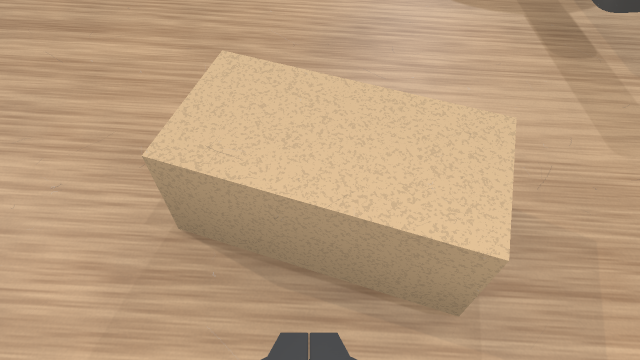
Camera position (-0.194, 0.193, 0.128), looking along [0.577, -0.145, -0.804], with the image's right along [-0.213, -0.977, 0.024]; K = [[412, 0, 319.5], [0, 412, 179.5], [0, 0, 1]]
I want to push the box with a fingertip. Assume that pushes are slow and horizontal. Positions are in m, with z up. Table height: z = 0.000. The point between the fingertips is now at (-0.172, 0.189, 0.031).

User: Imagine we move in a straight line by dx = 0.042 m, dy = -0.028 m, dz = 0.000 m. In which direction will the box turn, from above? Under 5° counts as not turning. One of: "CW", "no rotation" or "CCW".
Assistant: CCW
